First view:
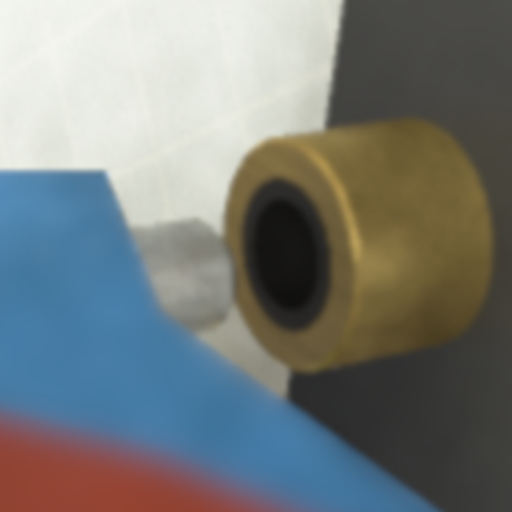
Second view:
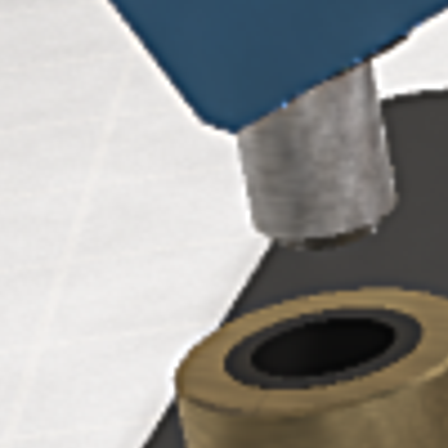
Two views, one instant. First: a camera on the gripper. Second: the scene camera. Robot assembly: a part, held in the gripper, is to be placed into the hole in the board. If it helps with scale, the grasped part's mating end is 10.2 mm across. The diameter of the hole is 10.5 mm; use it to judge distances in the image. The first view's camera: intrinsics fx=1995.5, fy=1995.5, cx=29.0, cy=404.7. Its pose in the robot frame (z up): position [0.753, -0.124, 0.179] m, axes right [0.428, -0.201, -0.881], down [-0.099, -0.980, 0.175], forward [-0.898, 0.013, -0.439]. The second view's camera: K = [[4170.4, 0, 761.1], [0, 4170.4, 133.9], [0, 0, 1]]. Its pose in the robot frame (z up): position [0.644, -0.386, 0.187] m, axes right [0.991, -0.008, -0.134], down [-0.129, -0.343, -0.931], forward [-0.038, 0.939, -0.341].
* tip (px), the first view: [215, 272]
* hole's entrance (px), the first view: [285, 255]
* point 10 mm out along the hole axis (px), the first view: [192, 271]
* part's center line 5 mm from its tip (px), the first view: [167, 280]
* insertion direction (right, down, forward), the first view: [0.88, -0.17, 0.44]
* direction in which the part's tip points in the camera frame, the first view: [0.88, -0.17, 0.44]
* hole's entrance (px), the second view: [323, 347]
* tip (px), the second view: [328, 230]
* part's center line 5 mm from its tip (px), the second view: [316, 164]
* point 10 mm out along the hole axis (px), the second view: [299, 217]
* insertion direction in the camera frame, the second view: [0.13, 0.93, 0.34]
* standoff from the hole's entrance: 8.9 mm
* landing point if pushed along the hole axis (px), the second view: [349, 347]
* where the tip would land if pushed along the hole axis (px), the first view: [298, 258]

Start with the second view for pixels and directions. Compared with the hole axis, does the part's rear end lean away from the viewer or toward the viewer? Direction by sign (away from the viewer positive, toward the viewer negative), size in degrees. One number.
0

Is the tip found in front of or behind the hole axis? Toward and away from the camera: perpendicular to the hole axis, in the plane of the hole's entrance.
in front

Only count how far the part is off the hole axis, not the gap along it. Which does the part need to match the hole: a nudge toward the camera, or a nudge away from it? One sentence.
It needs a nudge away from the camera.

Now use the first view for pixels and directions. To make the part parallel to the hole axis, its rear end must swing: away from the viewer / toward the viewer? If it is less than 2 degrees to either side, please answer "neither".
neither
